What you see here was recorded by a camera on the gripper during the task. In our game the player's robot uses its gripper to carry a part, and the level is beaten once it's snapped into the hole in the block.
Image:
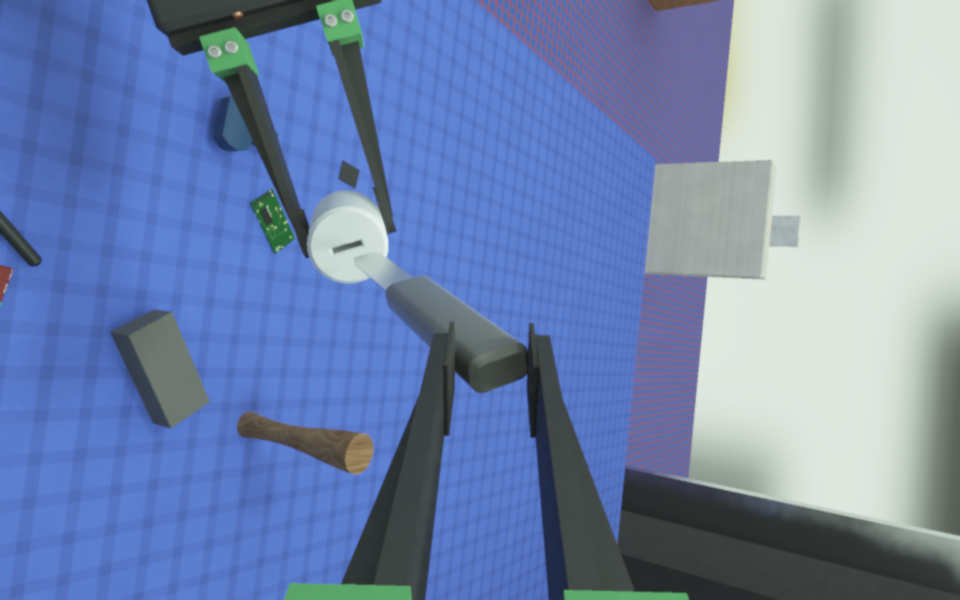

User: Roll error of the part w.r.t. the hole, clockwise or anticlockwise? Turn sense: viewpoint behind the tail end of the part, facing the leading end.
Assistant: clockwise
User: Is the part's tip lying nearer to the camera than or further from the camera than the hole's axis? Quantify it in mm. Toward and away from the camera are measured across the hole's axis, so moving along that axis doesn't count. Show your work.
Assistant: Leading end at [363, 255], hole at [346, 247]
Gap along the axis ≈ 11.7 mm
Pushed straight in, it lands at [362, 248]
Its miss has a component of 1.9 px further from the camera
Scale that way ≈ 2.04 px/mm
Offset = 1.9 / 2.04 = 0.9 mm
Final answer: further, 0.9 mm
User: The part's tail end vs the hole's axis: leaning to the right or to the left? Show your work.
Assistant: Leading end at [363, 255]
50 mm back along its center line: [396, 282]
If it were straight, that would be at [367, 291]
The difference has a component of 29.2 px to the right
At about 2.58 px/mm, that's 29.2 / 2.58 = 11.3 mm
Its tail end leans asin(11.3 / 50) = 13° that way, so its leading end points to the left
Final answer: right
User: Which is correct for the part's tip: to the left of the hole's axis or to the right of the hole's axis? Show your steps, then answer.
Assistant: Leading end at [363, 255], hole at [346, 247]
Gap along the axis ≈ 11.7 mm
Pushed straight in, it lands at [362, 248]
Its miss has a component of 15.6 px to the right
Scale that way ≈ 2.15 px/mm
Offset = 15.6 / 2.15 = 7.3 mm
Final answer: right
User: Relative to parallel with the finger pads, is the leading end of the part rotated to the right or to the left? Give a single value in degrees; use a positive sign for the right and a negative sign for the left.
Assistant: -25
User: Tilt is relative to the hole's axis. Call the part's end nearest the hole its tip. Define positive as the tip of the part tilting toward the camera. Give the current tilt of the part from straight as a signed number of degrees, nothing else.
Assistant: -3
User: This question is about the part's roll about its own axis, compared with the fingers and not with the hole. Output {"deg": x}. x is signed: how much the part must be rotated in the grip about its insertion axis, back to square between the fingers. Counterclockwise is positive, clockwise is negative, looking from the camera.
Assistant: {"deg": -11}
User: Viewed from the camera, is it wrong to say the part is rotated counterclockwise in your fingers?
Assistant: No
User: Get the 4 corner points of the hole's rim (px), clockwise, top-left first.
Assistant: [331, 249], [360, 240], [362, 245], [333, 254]
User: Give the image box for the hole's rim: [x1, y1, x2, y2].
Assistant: [331, 240, 362, 254]
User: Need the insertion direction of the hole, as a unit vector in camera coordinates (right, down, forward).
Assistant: [-0.19, -0.35, 0.92]
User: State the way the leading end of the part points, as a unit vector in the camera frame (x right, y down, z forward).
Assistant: [-0.41, -0.27, 0.87]
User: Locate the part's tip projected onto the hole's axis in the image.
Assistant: [347, 254]
